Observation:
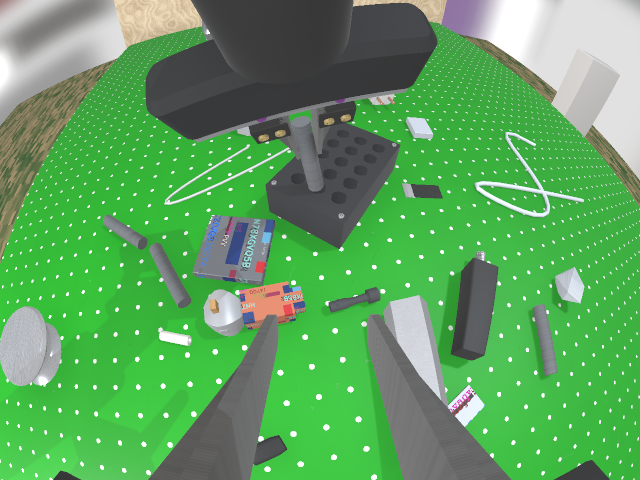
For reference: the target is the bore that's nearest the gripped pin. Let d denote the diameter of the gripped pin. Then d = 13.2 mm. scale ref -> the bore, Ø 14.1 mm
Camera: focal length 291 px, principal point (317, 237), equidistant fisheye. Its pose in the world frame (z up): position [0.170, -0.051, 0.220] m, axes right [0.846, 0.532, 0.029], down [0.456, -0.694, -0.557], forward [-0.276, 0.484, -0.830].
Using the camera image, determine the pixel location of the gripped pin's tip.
(316, 185)
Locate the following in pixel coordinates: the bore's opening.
(318, 187)
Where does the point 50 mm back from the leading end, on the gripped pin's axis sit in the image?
(305, 140)
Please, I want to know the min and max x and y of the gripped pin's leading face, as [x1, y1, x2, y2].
[308, 180, 323, 191]
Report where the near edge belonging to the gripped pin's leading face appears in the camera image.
(315, 191)
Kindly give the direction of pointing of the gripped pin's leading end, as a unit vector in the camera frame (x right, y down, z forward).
[0.15, 0.52, 0.84]
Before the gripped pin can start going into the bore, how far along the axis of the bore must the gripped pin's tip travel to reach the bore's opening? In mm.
3.0 mm
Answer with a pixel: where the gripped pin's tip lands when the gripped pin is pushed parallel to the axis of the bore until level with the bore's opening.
(315, 188)
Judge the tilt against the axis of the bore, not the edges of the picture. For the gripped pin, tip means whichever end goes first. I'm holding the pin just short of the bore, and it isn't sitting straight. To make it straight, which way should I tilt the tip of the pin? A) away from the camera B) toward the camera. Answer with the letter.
B
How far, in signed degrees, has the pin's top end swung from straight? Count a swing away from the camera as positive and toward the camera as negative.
-2°
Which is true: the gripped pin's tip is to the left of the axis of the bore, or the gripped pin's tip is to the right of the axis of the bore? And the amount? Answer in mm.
left, 1.8 mm
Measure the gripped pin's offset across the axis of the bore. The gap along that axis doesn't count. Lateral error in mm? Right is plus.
-1.8 mm
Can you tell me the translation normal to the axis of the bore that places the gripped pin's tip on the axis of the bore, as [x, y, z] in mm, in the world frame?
[1.2, 1.5, 0.0]
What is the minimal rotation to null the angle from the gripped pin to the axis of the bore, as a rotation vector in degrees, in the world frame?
[-7, 8, 0]
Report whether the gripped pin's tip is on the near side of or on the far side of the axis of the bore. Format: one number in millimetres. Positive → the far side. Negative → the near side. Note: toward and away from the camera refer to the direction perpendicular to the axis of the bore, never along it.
-0.7
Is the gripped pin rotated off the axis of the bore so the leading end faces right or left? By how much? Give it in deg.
right, 10°
